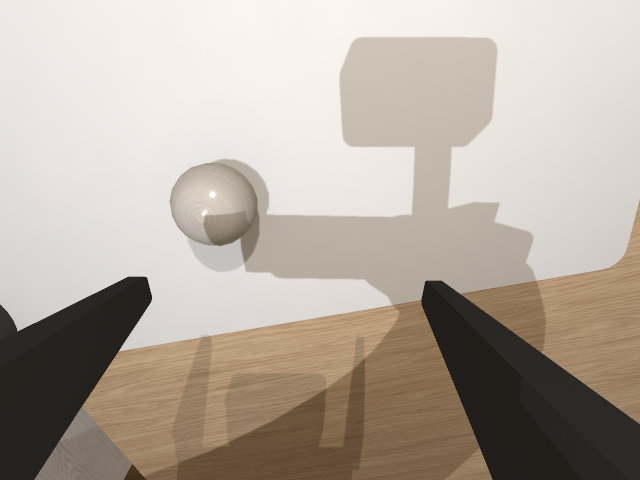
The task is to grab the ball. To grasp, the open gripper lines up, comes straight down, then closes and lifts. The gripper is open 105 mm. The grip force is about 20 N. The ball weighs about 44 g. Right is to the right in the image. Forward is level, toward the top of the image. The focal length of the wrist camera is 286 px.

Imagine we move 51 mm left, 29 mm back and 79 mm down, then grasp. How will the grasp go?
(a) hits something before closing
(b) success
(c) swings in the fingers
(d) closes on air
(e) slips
d

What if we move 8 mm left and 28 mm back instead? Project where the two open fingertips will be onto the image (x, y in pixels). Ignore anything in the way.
[147, 344] and [395, 346]

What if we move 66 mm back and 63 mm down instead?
[223, 317] and [377, 319]

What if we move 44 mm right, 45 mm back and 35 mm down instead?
[282, 321] and [468, 323]

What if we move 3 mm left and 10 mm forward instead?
[135, 265] and [419, 269]

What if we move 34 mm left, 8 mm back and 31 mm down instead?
[117, 267] and [331, 270]

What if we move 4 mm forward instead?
[147, 277] and [424, 281]

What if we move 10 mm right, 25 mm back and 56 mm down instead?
[226, 271] and [401, 274]
